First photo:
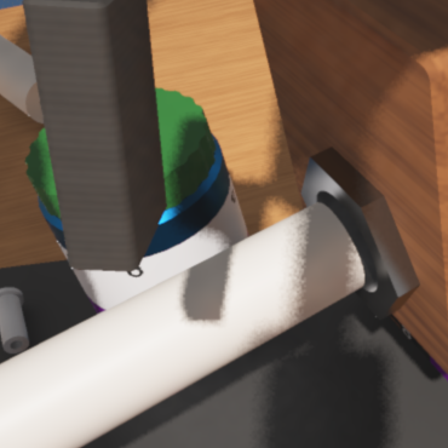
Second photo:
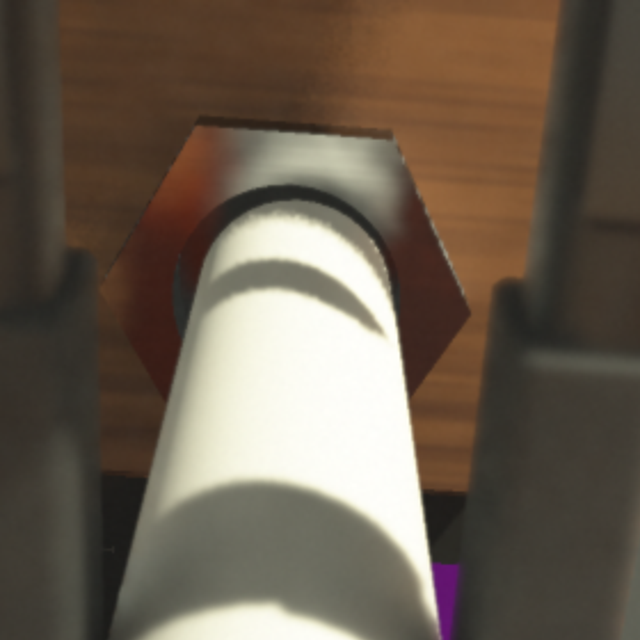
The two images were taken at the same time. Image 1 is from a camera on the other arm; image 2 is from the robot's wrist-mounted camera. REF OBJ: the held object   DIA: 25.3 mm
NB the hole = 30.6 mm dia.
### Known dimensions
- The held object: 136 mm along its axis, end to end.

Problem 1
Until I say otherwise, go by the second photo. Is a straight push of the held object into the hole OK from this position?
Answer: Yes. It's lined up and straight, so guide it straight in.
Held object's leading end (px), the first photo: x=338, y=245
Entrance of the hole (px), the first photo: x=346, y=241
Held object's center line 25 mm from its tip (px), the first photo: x=254, y=290
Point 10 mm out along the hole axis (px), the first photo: x=314, y=258
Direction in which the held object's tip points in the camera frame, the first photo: [0.82, -0.44, 0.38]
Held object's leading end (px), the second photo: x=295, y=298
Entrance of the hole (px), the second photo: x=286, y=301
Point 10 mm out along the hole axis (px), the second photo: x=285, y=324
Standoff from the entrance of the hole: 2.8 mm
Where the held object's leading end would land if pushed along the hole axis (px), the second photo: x=295, y=292
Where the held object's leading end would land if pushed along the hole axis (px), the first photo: x=347, y=240
